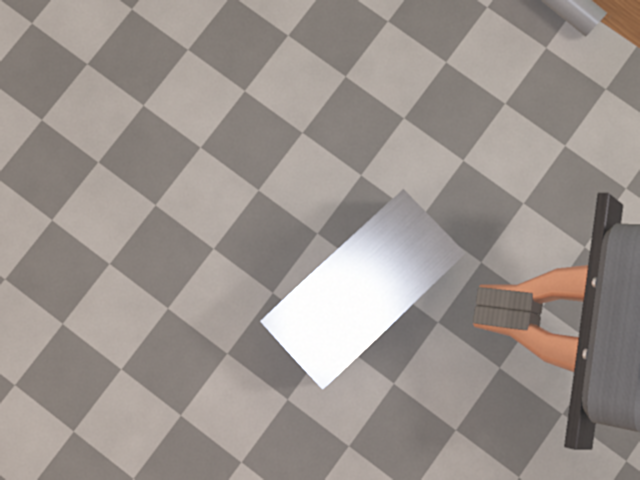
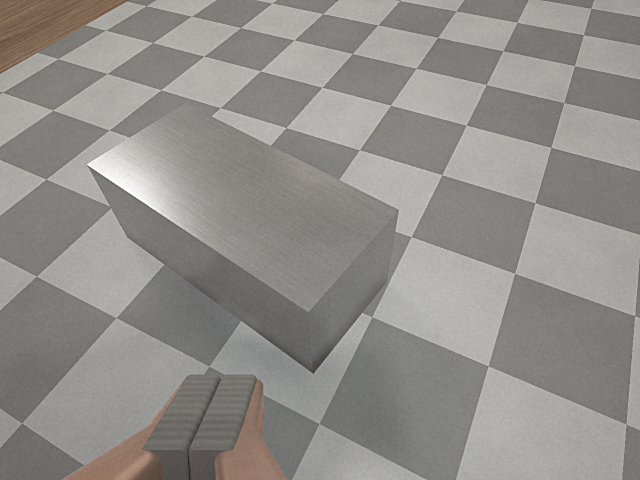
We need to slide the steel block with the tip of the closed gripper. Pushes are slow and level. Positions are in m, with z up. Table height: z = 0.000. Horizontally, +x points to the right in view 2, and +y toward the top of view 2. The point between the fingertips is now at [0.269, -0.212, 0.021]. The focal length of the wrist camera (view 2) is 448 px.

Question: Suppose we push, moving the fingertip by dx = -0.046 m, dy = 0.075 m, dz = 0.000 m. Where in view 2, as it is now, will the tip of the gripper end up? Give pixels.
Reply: [129, 207]

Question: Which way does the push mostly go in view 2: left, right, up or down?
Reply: up

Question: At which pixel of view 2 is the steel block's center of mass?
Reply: [243, 225]

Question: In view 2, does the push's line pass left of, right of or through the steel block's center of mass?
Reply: Left of it

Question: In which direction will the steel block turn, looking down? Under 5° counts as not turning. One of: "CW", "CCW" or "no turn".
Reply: CW
